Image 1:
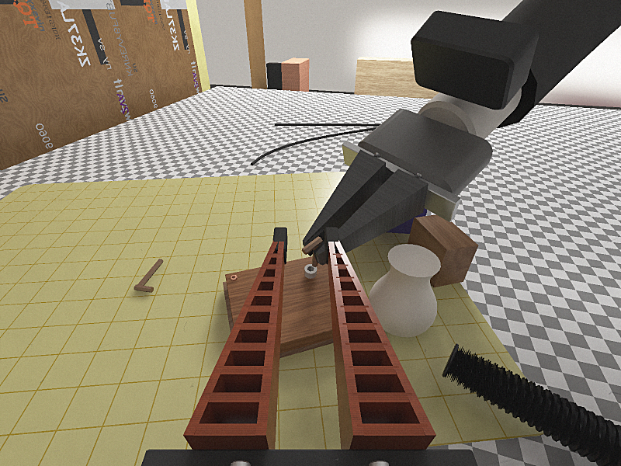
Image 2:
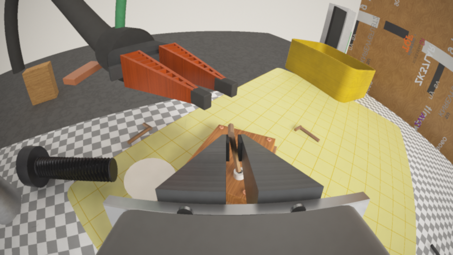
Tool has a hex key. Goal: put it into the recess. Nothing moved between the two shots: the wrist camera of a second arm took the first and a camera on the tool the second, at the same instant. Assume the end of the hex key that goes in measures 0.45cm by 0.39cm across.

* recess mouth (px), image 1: [310, 268]
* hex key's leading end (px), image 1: [314, 264]
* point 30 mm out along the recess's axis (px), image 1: [313, 238]
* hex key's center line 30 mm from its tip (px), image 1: [317, 242]
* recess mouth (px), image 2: [239, 171]
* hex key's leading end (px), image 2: [238, 170]
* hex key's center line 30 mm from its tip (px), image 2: [231, 135]
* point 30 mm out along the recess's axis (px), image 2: [241, 140]
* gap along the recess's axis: 3.3 mm
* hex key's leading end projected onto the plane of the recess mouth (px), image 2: [238, 173]
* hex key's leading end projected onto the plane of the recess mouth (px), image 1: [314, 267]
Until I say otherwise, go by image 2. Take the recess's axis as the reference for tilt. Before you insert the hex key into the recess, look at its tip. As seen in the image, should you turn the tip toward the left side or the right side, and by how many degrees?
The left side, 12 degrees
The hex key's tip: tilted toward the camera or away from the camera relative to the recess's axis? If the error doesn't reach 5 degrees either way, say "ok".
toward
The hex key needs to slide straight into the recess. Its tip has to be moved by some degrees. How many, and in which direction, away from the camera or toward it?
9 degrees, away from the camera.
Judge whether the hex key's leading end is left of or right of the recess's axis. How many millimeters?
left, 0.8 mm
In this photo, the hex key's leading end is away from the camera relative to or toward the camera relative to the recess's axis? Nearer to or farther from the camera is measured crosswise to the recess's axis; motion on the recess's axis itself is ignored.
toward
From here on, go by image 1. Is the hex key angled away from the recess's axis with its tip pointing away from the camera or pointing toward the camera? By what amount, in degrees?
away, 15 degrees
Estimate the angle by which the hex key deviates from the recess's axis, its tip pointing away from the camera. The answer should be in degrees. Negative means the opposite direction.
15
